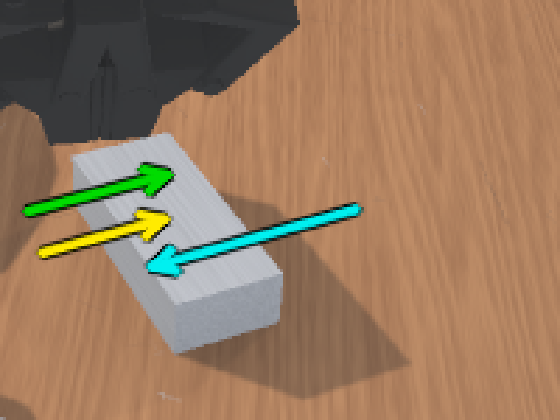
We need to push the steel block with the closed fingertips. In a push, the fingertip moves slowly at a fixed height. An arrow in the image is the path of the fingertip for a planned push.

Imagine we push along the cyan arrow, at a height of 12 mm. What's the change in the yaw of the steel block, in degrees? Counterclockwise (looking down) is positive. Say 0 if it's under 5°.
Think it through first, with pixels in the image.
The push goes from [356, 209] to [152, 266].
In the image, it goes mostly left.
The center of mass is at [171, 235]. Projected to the push's height, it's at [171, 226].
The push's line passes below the center of mass.
Pushing left, below the center of mass, turns it clockwise.
Answer: -60
